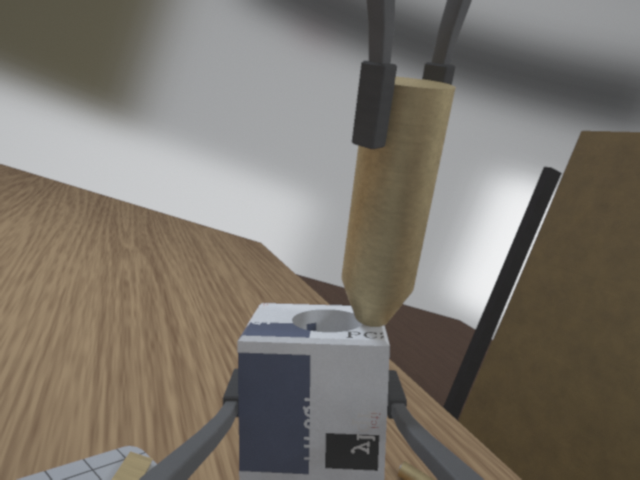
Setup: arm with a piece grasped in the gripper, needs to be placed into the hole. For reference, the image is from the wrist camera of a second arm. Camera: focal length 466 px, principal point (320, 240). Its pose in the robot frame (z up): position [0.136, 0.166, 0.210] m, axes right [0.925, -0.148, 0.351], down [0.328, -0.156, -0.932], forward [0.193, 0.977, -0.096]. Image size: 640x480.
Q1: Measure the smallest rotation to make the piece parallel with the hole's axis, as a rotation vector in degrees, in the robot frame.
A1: [-16, -2, -6]

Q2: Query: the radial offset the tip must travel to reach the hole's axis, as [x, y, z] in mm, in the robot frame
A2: [-12.8, 3.4, -4.6]

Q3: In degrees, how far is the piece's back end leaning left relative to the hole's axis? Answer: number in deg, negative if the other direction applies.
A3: -6

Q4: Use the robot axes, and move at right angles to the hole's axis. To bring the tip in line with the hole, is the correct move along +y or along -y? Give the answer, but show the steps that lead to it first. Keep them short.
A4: Move right ≈ -14.1 mm, along [0.92, -0.22, 0.33]
Move to the far side ≈ 0.4 mm, along [0.20, 0.98, 0.07]
y: -14.1 × -0.22 + 0.4 × 0.98 = 3.5 mm
Answer: +y

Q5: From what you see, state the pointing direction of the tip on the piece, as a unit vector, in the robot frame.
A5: [0.29, 0.28, -0.91]

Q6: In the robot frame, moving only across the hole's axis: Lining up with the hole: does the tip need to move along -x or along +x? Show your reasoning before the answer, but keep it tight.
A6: Move right ≈ -14.1 mm, along [0.92, -0.22, 0.33]
Move to the far side ≈ 0.4 mm, along [0.20, 0.98, 0.07]
x: -14.1 × 0.92 + 0.4 × 0.2 = -12.9 mm
Answer: -x

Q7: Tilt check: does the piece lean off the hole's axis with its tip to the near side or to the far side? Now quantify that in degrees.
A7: 16 deg to the far side

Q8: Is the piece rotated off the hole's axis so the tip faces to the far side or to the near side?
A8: Far side
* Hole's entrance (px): (327, 320)
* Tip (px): (371, 317)
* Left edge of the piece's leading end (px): (354, 315)
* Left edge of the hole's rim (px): (292, 318)
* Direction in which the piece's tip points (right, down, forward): [-0.09, 0.90, 0.42]
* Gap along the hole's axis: 1.7 mm
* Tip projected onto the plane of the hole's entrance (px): (371, 322)
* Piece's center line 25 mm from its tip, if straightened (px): (374, 240)
